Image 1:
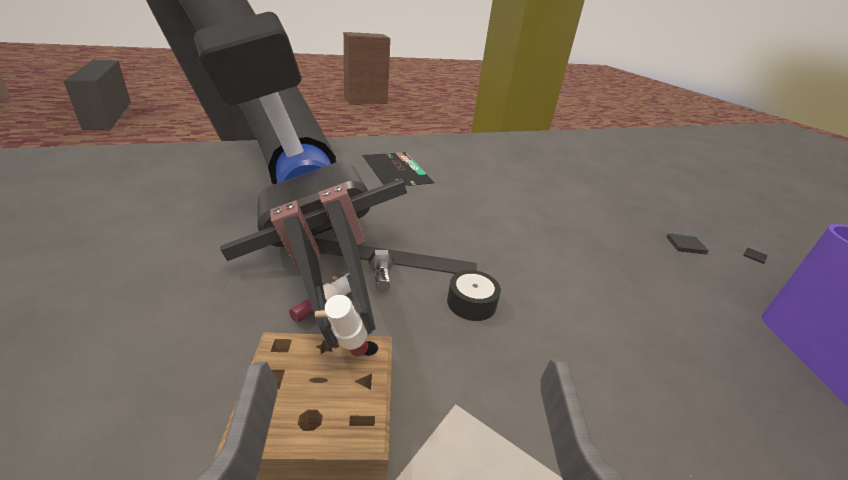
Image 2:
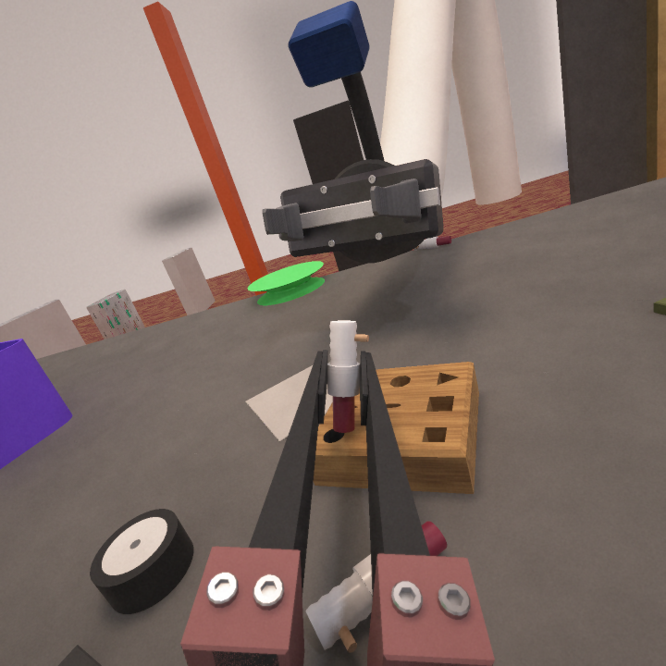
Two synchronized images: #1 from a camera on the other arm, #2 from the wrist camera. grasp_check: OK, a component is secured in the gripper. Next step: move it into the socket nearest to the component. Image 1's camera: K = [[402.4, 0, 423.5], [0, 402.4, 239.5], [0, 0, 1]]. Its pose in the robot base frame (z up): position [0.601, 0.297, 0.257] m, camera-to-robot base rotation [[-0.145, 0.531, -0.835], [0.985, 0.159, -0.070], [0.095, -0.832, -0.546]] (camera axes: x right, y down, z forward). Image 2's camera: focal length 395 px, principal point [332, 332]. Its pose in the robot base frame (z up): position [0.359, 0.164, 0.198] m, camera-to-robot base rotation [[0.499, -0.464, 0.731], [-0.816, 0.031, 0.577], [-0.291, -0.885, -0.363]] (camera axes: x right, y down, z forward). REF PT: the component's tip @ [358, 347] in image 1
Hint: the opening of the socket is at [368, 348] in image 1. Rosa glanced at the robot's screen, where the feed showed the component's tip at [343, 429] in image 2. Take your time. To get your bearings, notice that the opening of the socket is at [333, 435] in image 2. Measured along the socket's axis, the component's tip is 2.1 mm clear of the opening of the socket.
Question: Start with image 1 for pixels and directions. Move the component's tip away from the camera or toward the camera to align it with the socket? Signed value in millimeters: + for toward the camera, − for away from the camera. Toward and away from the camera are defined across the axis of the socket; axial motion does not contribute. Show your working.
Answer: Image 1: tip at [358, 347], socket at [368, 348]
Image 2: tip at [343, 429], socket at [333, 435]
Let g be the gap along the axis, d the offset away from image 1's camera, and s the offset to the right in image 1
s ≈ -5.0 mm
In image 1 it looks 0.4 mm out along the axis: 0.66 g + 0.75 d + 0.01 s = 0.4
In image 2 it looks 1.0 mm out along the axis: 0.82 g - 0.5 d + 0.28 s = 1.0
Solving: g = 2.1 mm, d = -1.3 mm
Answer: -1.3

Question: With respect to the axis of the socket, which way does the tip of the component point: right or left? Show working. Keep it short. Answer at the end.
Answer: Tip at [358, 347]
30 mm back along its center line: [346, 322]
If it were straight, that would be at [359, 302]
The difference has a component of 12.2 px left
At about 2.25 px/mm, that's 12.2 / 2.25 = 5.4 mm
Its back end leans asin(5.4 / 30) = 10° that way, so its tip points right
Answer: Right

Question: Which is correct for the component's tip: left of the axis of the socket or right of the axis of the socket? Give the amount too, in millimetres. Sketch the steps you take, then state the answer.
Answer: Tip at [358, 347], socket at [368, 348]
Gap along the axis ≈ 2.1 mm
Pushed straight in, it lands at [358, 350]
Its miss has a component of 10.0 px left
Scale that way ≈ 1.99 px/mm
Offset = 10.0 / 1.99 = 5.0 mm
Answer: Left, 5.0 mm

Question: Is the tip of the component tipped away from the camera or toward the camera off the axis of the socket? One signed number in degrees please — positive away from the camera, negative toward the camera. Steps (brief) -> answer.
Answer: Tip at [358, 347]
30 mm back along its center line: [346, 322]
If it were straight, that would be at [359, 302]
The difference has a component of 16.0 px toward the camera
At about 1.56 px/mm, that's 16.0 / 1.56 = 10.3 mm
Its back end leans asin(10.3 / 30) = 20° that way, so its tip points away from the camera
Answer: 20
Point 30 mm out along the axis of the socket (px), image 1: [370, 304]
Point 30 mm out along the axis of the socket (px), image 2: [312, 376]
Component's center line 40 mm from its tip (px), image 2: [343, 336]
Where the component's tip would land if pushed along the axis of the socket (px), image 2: [345, 432]

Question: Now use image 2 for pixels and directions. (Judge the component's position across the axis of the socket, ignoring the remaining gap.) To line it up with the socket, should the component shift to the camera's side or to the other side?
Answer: the other side

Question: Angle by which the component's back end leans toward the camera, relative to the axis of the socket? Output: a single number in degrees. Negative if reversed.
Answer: -13

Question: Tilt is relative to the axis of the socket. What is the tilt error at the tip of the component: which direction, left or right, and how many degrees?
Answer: Left, 19°
